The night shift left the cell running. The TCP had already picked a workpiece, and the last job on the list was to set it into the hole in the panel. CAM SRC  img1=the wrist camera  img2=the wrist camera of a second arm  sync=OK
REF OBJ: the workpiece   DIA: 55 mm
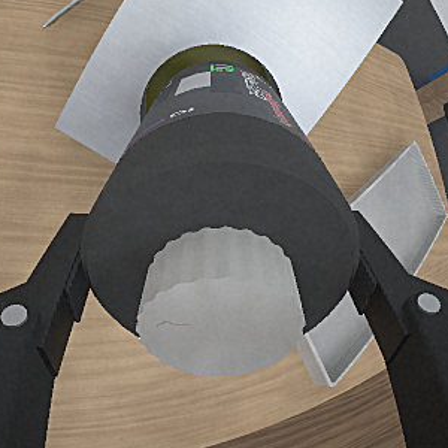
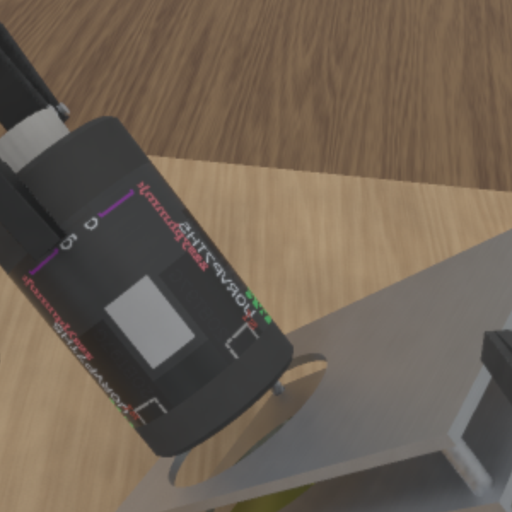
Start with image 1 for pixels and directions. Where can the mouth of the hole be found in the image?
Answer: [212, 116]

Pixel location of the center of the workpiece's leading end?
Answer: [217, 125]

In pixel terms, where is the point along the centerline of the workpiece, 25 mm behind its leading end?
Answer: [218, 148]

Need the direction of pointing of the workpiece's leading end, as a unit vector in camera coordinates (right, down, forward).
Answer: [0.08, -0.41, 0.91]

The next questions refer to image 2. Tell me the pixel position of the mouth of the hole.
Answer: [245, 417]

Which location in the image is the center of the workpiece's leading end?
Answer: [227, 404]

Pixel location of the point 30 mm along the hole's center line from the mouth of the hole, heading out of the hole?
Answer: [186, 345]

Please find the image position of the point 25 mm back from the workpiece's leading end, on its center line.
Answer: [178, 342]

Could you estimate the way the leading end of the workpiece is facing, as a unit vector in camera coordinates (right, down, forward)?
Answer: [0.61, 0.77, 0.15]

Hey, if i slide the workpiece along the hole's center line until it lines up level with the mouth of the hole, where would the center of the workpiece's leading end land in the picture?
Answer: [242, 421]

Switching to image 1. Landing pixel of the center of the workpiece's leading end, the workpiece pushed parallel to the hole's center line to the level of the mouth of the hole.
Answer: [216, 119]

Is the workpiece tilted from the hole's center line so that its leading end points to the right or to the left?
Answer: right

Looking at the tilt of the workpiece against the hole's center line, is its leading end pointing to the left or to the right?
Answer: right

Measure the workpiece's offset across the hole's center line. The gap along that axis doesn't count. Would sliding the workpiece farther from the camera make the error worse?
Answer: Yes

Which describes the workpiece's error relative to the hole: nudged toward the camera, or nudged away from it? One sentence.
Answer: It's nudged away from the camera.

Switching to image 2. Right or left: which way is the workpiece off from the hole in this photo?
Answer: It's off to the left.

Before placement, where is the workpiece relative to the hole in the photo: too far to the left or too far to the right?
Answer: It's too far to the left.

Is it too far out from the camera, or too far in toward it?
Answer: Too far in toward the camera, 1.3 mm.

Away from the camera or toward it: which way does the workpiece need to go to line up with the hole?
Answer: away
